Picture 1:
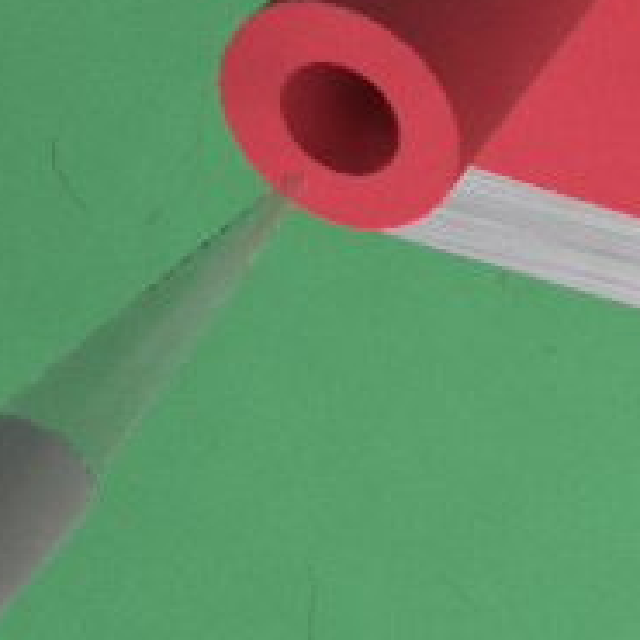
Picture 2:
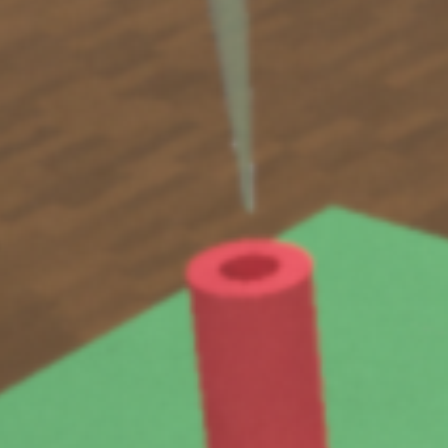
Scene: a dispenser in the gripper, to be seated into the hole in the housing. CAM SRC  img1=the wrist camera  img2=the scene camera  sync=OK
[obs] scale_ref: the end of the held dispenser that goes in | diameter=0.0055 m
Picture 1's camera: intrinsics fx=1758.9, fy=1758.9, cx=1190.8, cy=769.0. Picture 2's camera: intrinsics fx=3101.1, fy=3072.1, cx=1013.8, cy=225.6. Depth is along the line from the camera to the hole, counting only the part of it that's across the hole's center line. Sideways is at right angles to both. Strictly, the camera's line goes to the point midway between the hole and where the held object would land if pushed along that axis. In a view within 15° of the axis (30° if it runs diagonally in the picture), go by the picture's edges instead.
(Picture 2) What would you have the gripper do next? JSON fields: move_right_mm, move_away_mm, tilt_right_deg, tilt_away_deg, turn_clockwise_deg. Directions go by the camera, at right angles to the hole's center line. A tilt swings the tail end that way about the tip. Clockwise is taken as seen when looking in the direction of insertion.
{"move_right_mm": -0.7, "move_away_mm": 0.1, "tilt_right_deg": 0, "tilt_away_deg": 0, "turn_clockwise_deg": 0}
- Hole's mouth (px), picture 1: [340, 120]
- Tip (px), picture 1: [298, 180]
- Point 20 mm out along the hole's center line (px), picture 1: [217, 249]
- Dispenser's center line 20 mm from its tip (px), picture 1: [160, 324]
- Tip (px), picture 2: [249, 209]
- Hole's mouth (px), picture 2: [249, 267]
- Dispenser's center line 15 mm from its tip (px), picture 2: [238, 101]
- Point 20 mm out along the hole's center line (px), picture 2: [235, 126]
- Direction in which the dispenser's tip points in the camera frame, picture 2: [-0.02, 0.89, 0.45]
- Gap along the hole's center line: 8.4 mm
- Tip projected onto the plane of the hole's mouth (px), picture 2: [255, 267]
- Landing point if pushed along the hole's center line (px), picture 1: [345, 129]
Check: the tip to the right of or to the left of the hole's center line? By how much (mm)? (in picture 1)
0.6 mm right
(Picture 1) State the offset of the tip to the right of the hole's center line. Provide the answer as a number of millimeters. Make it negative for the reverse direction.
0.6
